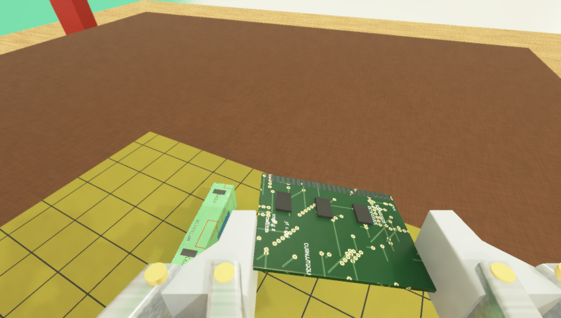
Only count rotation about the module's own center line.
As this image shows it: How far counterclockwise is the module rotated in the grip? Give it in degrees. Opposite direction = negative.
-12

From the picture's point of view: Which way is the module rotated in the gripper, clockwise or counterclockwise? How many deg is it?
12° clockwise

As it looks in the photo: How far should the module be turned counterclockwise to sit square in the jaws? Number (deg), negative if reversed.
+12

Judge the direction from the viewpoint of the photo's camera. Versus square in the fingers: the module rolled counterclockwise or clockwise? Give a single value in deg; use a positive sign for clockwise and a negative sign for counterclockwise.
+12
